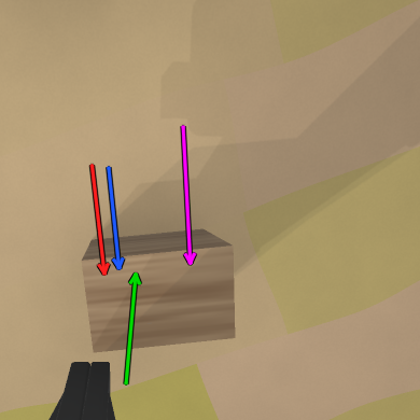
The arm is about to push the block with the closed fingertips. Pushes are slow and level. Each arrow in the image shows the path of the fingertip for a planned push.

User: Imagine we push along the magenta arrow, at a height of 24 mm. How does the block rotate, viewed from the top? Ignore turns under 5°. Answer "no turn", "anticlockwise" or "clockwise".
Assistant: clockwise
